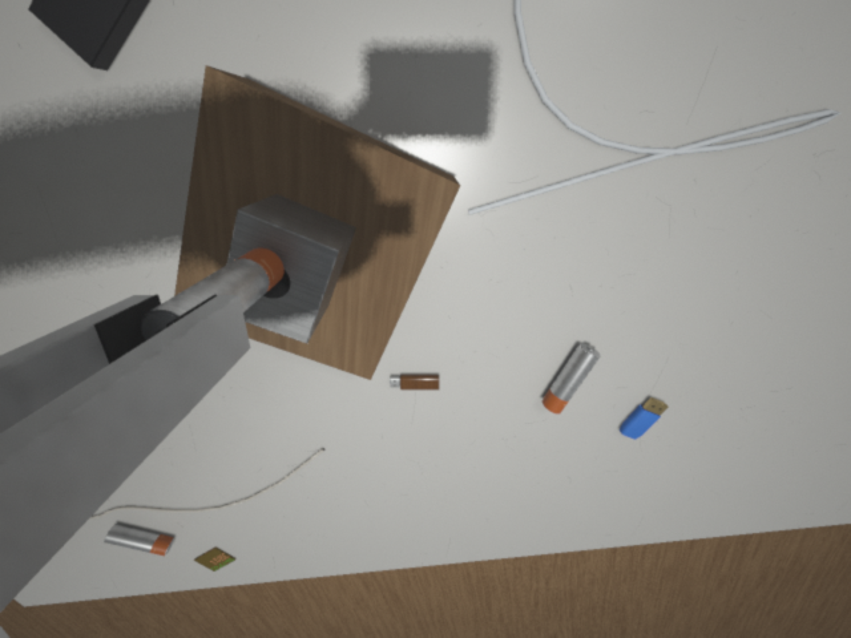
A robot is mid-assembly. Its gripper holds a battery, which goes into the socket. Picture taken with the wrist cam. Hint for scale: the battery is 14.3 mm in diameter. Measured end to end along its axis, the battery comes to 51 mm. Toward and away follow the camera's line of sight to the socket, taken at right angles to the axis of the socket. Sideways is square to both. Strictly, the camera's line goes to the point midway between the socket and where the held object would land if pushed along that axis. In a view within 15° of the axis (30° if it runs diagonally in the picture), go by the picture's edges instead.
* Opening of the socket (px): [270, 280]
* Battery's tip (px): [265, 266]
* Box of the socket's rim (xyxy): [249, 261, 290, 298]
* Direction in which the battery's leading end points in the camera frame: [0.05, -0.44, 0.90]
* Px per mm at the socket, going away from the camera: 2.3
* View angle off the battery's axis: 34°
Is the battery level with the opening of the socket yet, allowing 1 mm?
Yes
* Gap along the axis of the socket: 0.0 cm
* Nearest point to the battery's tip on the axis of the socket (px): [269, 280]
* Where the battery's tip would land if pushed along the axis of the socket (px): [265, 265]
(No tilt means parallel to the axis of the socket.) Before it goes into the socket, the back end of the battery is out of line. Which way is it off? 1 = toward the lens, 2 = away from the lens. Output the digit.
2
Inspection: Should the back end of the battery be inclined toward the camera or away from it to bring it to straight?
The back end should be inclined 2° toward the camera.
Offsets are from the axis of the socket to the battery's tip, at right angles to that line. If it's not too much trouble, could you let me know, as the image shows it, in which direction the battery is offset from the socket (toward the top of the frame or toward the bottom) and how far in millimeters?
Toward the top of the frame, 5 mm
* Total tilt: 3°
